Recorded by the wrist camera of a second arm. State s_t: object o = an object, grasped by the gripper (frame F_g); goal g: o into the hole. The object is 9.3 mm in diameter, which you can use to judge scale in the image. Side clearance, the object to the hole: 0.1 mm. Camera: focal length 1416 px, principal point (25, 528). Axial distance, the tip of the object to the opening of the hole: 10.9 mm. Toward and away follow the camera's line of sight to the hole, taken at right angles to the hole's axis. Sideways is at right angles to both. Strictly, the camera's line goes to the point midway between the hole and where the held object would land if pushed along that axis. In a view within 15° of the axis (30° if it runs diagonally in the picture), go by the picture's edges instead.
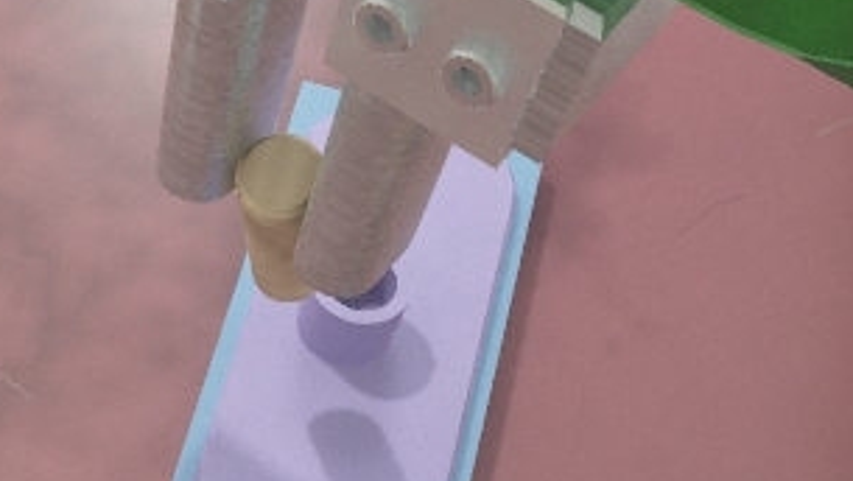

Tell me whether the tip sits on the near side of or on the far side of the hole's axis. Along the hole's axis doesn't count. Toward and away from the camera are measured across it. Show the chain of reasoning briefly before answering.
Tip at (289, 268), hole at (361, 280)
Gap along the axis ≈ 10.9 mm
Pushed straight in, it lands at (275, 316)
Its miss has a component of 59.6 px to the near side
Scale that way ≈ 6.27 px/mm
Offset = 59.6 / 6.27 = 9.5 mm
=> near side
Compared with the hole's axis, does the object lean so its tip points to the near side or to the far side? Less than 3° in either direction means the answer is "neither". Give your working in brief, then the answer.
Tip at (289, 268)
30 mm back along its center line: (280, 179)
If it were straight, that would be at (339, 100)
The difference has a component of 78.7 px to the near side
At about 7.54 px/mm, that's 78.7 / 7.54 = 10.4 mm
Its top leans asin(10.4 / 30) = 20° that way, so its tip points to the far side
=> far side
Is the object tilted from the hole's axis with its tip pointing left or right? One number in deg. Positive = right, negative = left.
+6
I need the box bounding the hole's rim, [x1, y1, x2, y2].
[325, 251, 397, 311]
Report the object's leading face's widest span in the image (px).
65 px
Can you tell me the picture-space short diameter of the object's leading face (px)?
60 px
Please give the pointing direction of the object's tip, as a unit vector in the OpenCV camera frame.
[0.21, 0.13, 0.97]
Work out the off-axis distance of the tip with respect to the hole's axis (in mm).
13.2 mm
